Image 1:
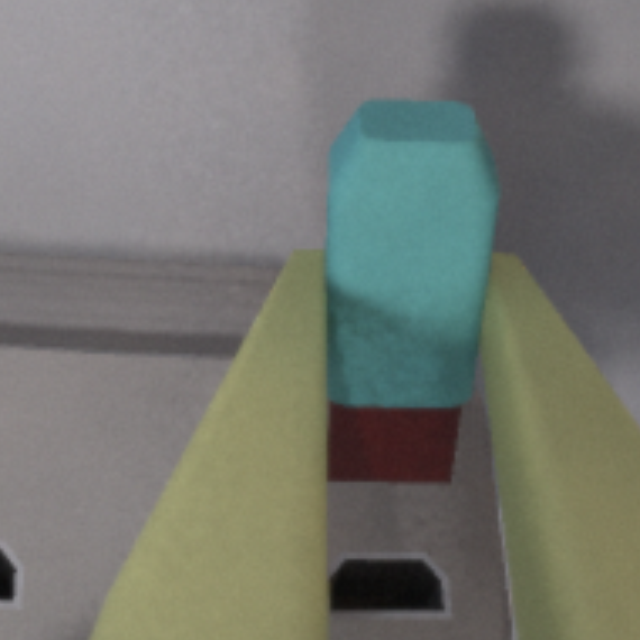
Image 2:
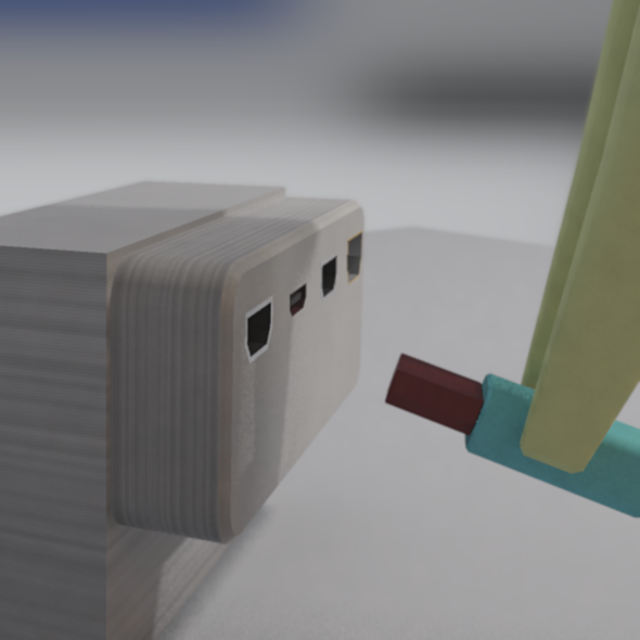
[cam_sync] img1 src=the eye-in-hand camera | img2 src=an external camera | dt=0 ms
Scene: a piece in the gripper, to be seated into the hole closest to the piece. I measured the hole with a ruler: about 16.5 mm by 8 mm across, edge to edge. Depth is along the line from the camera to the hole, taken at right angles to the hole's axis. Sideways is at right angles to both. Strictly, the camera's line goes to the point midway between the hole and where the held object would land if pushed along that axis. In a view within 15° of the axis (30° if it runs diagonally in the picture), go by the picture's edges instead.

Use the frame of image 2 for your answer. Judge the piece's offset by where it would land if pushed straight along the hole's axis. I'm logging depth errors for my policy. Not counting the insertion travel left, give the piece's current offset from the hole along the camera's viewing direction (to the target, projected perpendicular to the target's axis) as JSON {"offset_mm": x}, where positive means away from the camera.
{"offset_mm": 5.6}
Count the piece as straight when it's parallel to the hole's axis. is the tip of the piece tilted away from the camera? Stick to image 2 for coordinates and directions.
no
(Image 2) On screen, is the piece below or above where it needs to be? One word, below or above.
below
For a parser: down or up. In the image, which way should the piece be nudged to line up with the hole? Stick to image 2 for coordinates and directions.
up
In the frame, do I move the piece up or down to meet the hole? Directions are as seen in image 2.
up
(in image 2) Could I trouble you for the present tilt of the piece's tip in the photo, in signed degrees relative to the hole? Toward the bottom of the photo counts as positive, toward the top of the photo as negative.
-15°
